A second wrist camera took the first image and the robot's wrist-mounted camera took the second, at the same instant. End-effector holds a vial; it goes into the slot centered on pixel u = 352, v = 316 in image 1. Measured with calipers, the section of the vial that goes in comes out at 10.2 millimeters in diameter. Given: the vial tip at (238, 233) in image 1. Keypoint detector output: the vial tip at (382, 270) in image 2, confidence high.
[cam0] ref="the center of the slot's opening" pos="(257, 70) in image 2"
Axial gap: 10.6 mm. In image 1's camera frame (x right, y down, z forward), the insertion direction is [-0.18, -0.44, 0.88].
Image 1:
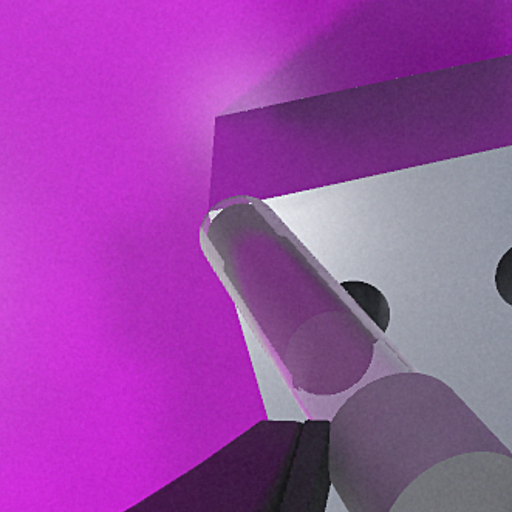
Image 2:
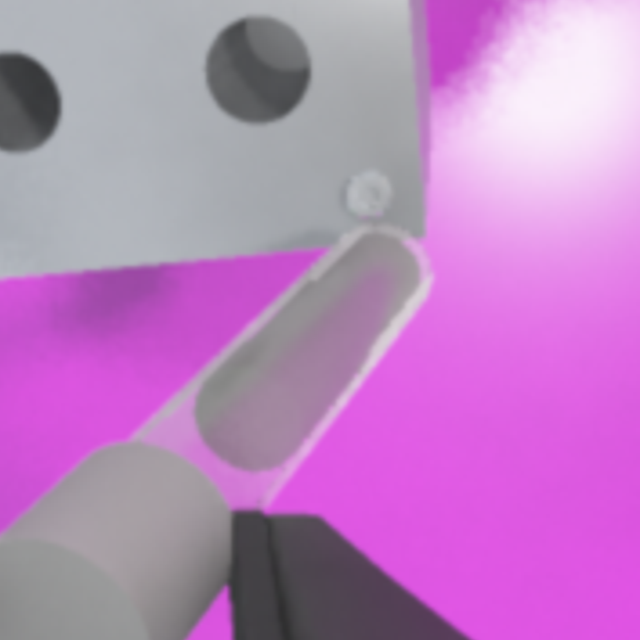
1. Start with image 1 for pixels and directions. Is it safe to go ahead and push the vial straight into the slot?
Not yet. Swing the vial's rear end 13 degrees left, pivoting on its tip. Shift the vial 13.2 mm right and 18.1 mm away from the camera. Then push it straight in.
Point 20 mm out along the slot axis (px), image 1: (368, 377)
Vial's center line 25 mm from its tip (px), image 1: (292, 304)
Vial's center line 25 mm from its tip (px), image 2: (303, 358)
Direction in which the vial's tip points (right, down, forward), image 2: [0.43, -0.40, 0.81]
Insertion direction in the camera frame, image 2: [0.22, -0.44, 0.87]
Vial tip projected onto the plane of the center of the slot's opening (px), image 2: (387, 238)
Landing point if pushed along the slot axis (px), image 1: (238, 208)
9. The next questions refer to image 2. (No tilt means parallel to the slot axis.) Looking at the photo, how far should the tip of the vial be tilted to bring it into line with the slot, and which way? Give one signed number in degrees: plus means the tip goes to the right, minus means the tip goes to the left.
-13°
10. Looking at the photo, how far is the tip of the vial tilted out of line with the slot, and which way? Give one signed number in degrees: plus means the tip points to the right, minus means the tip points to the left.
13°
